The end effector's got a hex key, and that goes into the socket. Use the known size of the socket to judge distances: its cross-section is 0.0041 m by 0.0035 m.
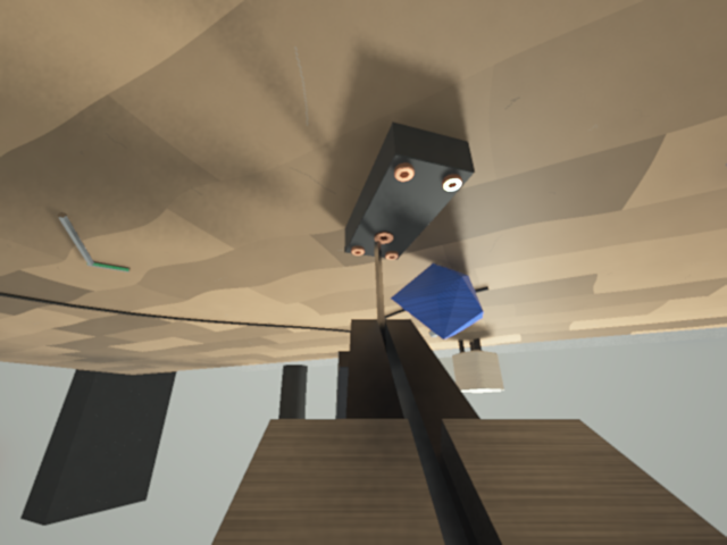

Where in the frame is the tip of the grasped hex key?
(377, 242)
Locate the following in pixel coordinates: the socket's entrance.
(383, 238)
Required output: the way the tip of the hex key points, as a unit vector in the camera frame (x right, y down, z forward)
[-0.01, -0.90, 0.44]
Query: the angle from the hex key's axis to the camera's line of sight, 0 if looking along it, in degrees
57.5 degrees
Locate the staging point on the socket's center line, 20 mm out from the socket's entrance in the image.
(385, 278)
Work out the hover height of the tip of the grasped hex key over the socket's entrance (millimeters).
1 mm
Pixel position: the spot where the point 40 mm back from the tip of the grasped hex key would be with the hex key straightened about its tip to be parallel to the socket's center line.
(380, 328)
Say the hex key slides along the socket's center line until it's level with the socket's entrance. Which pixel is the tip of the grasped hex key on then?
(377, 240)
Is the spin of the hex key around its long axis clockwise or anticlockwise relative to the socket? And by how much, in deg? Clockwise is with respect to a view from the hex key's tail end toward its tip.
Unclear from this view: somewhere between 21.0 degrees clockwise and 44.0 degrees anticlockwise. I'd look again from closer, or from another side.
